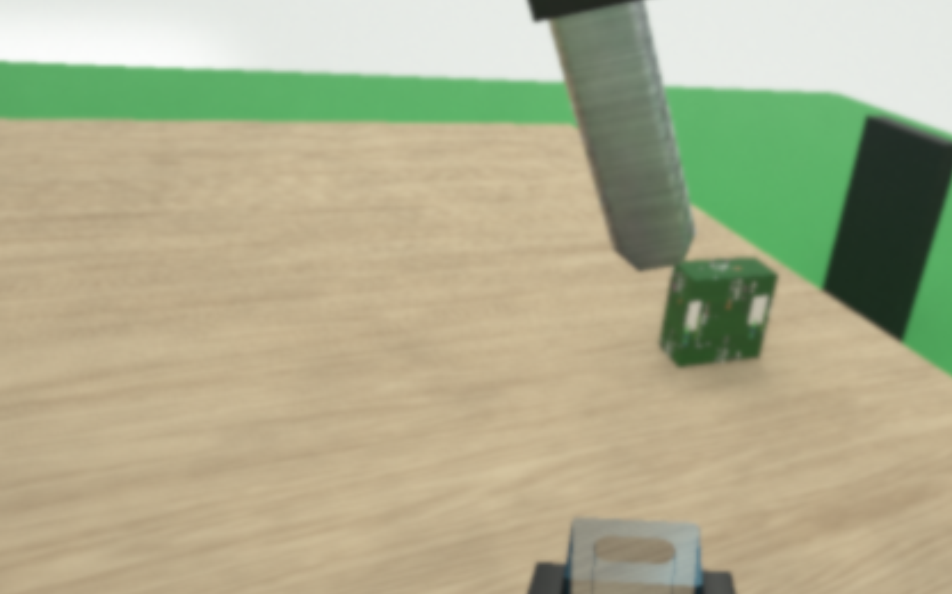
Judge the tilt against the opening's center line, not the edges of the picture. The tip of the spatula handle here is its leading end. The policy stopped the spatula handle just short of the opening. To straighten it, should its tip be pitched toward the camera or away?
Its tip should be pitched toward the camera.

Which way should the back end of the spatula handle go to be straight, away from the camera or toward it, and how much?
Away from the camera, 8 degrees.

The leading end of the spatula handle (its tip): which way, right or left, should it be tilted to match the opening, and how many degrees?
Left, 15°

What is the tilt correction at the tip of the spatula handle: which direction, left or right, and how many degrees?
Left, 15°

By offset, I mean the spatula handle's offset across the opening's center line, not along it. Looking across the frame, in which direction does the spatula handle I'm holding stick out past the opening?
To the right.

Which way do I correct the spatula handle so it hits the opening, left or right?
left

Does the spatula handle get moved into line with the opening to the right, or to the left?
left

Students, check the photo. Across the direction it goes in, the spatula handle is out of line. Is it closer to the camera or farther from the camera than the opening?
Farther

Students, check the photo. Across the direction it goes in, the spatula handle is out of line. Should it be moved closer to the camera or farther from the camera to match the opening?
Closer
